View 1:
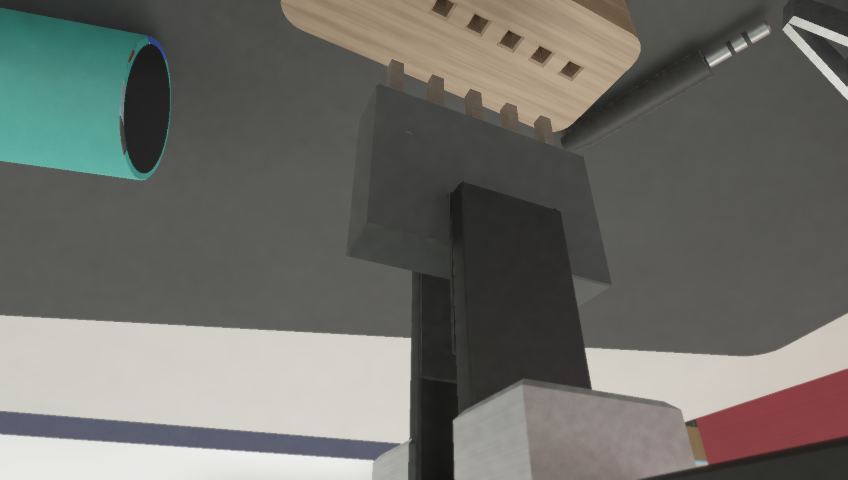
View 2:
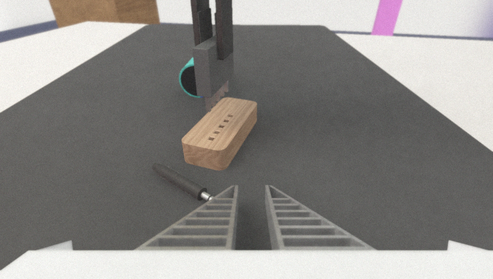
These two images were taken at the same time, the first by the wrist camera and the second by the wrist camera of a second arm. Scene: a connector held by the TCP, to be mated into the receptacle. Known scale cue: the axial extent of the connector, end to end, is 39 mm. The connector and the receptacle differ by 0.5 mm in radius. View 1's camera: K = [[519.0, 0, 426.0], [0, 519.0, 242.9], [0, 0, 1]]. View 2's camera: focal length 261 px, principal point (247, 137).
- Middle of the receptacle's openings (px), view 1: (510, 41)
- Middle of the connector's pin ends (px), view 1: (472, 95)
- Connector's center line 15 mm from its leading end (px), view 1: (476, 152)
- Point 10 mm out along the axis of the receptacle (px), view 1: (515, 73)
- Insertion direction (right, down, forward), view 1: [0.00, -0.84, 0.55]
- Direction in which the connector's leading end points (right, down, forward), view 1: [0.00, -0.84, 0.55]
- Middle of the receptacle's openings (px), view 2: (221, 126)
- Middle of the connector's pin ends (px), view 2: (218, 100)
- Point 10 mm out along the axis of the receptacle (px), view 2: (220, 113)
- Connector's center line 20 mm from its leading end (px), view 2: (216, 71)
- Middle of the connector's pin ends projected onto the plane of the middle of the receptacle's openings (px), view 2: (219, 120)
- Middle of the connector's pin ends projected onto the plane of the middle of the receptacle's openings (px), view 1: (469, 45)
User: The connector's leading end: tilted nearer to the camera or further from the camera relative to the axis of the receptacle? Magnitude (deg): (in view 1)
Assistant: 0 degrees
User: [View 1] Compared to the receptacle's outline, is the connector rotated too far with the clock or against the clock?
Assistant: against
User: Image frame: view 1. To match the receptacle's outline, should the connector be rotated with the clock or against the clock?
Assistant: with
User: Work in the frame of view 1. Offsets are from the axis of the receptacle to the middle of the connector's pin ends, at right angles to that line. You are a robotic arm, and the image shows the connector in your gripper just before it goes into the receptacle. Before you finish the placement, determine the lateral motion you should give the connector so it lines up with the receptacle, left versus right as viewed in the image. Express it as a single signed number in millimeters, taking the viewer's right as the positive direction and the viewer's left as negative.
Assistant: +8.5 mm
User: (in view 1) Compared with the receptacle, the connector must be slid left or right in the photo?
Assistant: Right
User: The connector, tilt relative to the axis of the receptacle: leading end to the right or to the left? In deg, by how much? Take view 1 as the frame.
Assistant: 0 degrees
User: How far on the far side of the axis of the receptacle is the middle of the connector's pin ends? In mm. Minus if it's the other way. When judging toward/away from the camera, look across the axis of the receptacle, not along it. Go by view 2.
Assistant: 8.4
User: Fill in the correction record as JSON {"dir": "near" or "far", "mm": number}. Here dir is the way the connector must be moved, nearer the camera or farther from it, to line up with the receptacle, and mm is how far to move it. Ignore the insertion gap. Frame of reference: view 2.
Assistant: {"dir": "near", "mm": 8.4}
